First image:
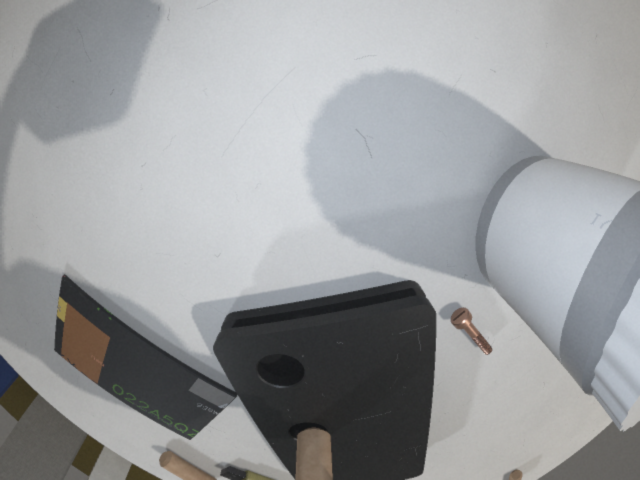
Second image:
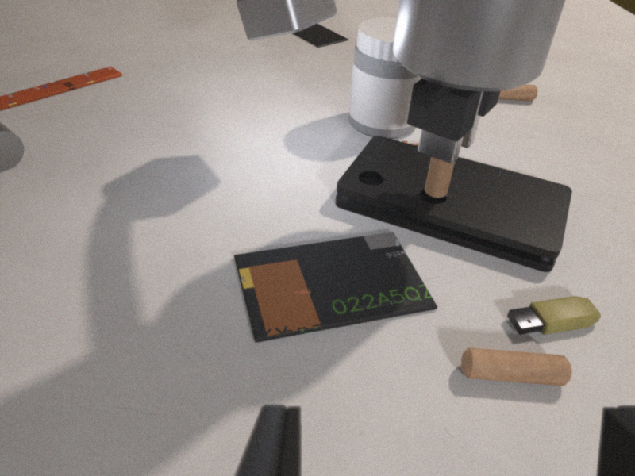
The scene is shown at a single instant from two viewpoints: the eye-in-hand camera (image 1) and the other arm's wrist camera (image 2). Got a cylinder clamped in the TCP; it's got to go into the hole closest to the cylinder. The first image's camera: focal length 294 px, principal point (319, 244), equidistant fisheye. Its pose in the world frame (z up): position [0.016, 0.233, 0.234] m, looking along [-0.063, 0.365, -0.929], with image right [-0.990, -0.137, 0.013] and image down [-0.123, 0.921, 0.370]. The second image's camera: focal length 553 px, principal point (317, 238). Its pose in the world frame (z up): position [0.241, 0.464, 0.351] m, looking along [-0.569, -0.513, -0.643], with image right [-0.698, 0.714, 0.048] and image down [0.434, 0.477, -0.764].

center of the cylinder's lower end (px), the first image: (313, 433)
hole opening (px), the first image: (308, 432)
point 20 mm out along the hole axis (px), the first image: (307, 476)
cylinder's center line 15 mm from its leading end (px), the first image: (313, 465)
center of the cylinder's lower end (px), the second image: (435, 193)
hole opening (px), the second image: (433, 195)
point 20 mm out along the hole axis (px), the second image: (440, 165)
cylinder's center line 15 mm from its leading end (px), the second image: (440, 171)
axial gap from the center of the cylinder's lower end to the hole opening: 0.2 mm
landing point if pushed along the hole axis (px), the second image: (435, 193)
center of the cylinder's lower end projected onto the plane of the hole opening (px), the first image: (313, 433)
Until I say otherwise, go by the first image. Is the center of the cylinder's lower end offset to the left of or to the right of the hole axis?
right
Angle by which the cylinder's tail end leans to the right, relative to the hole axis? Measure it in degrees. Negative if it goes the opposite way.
0
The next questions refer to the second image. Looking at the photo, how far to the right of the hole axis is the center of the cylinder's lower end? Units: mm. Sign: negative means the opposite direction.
0.8
